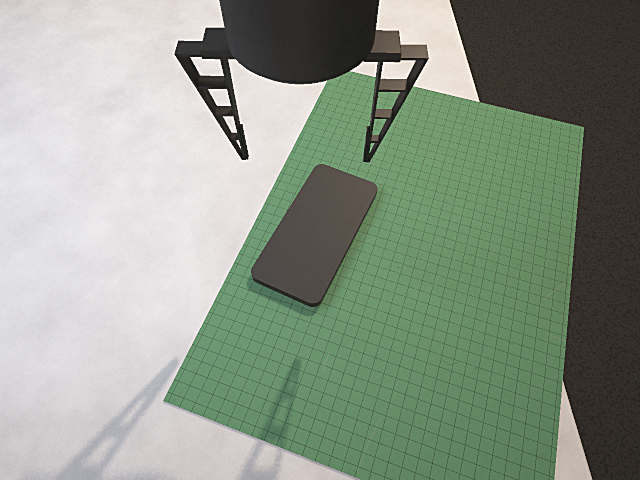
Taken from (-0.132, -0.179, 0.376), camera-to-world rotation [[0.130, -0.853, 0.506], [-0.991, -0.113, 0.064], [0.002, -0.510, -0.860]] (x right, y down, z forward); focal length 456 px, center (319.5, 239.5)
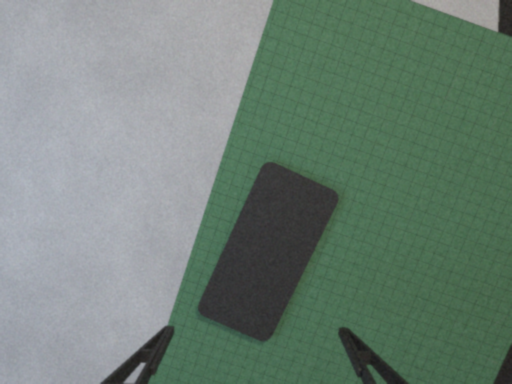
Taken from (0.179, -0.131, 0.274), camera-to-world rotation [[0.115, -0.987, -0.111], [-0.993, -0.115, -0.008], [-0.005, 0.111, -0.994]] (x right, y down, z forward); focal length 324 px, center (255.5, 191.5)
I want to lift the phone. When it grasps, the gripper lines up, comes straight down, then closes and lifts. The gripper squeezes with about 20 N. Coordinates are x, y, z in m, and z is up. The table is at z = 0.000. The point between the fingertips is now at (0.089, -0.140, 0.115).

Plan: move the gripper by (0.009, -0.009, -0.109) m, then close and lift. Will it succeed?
Yes.

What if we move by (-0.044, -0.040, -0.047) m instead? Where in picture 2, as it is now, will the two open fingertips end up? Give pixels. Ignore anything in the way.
(245, 360) and (370, 361)

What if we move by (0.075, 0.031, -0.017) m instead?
(137, 177) and (293, 178)
